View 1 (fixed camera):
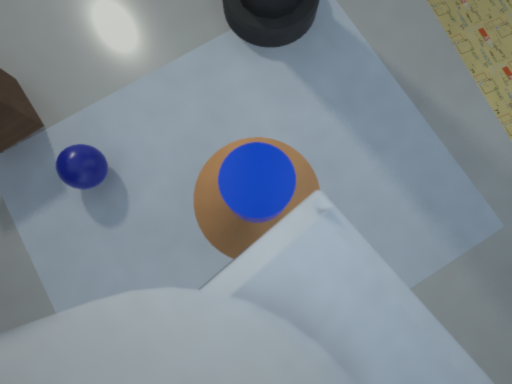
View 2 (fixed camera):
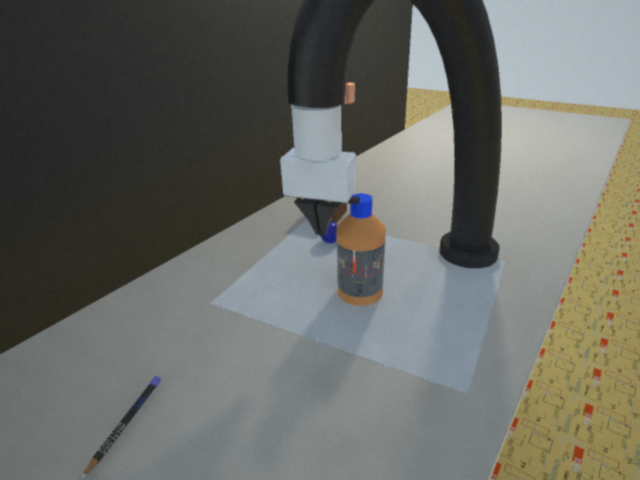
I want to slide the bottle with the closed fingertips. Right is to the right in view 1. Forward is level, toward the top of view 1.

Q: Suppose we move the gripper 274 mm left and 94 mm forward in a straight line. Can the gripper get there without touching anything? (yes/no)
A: yes
